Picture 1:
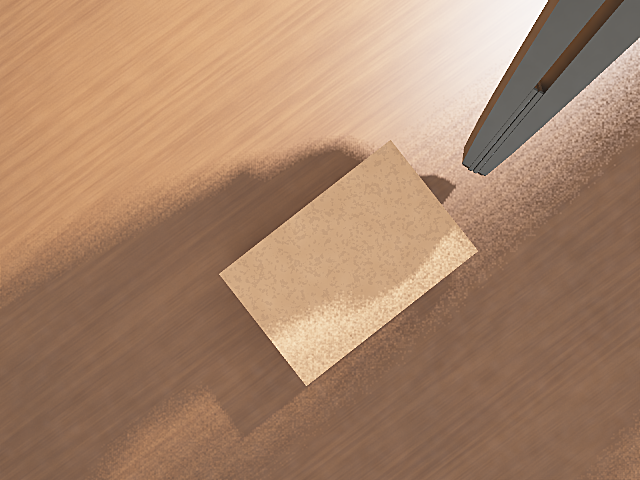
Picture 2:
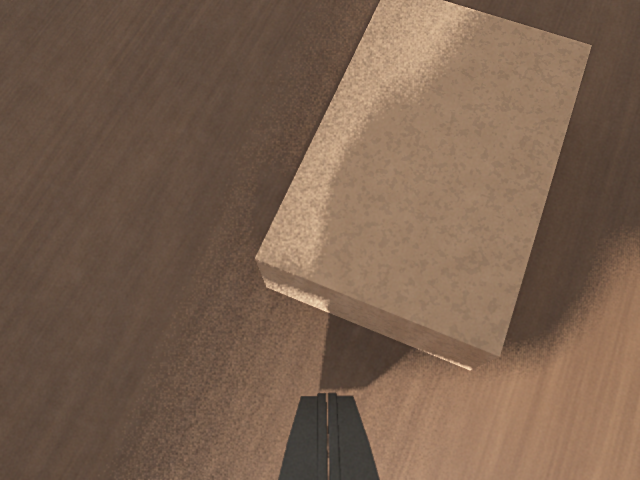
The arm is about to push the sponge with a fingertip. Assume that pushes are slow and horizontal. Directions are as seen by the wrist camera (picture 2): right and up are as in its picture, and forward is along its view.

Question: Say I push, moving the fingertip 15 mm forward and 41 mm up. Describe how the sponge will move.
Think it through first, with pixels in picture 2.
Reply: The push goes from [327, 418] to [328, 243].
In picture 2, it goes mostly up.
The center of mass is at [427, 167].
The push's line passes left of the center of mass.
Pushing up, left of the center of mass, turns it clockwise.
Answer: It slides, and turns clockwise by about 10° (seen from above).

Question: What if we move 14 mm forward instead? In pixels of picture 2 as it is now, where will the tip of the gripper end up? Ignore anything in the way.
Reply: [326, 400]

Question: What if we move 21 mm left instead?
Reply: [240, 418]

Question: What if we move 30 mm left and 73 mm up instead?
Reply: [202, 108]

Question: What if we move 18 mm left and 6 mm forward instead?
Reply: [253, 411]

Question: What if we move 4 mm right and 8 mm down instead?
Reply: [342, 450]

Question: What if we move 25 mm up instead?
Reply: [327, 314]
